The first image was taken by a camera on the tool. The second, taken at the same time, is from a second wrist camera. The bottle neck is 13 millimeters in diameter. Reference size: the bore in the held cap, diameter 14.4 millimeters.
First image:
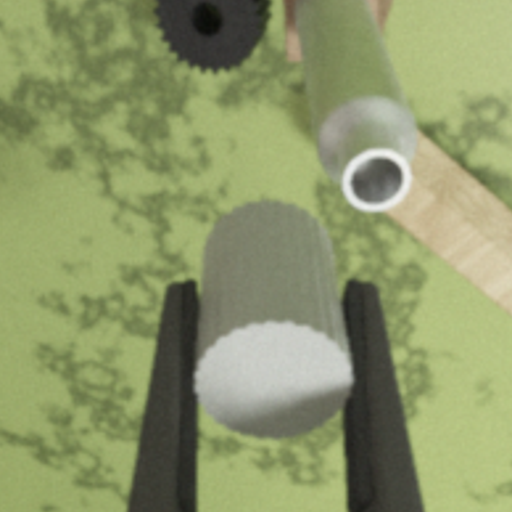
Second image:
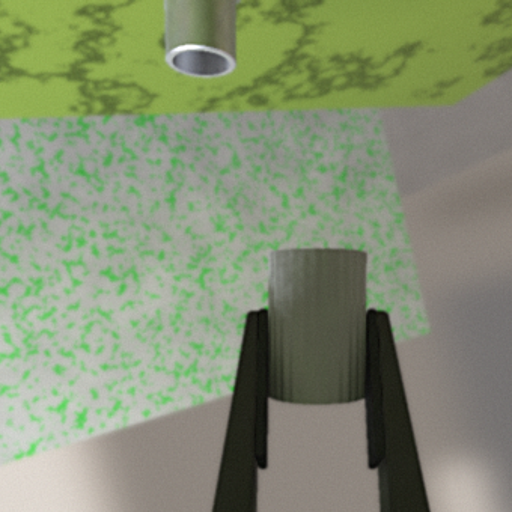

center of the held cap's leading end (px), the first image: (267, 257)
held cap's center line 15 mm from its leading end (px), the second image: (317, 327)
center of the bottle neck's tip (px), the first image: (376, 181)
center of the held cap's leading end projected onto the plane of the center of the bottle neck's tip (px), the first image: (262, 155)
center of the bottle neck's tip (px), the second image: (201, 63)
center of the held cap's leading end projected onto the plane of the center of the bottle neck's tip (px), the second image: (318, 75)
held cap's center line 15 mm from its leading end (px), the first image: (270, 315)

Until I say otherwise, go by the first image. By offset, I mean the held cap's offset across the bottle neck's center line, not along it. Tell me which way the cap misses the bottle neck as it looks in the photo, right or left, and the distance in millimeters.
Left, 20.4 millimeters

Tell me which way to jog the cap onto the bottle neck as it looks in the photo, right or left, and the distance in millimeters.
Right, 20.4 millimeters

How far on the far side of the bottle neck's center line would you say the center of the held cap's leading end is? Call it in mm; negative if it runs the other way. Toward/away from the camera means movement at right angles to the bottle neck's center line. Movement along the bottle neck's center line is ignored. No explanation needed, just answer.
-9.7

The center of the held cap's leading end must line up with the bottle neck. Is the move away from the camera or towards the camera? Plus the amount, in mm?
9.7 mm away
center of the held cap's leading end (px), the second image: (317, 253)

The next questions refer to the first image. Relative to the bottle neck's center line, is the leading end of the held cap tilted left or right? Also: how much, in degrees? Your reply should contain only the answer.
0°
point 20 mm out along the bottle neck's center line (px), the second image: (203, 173)
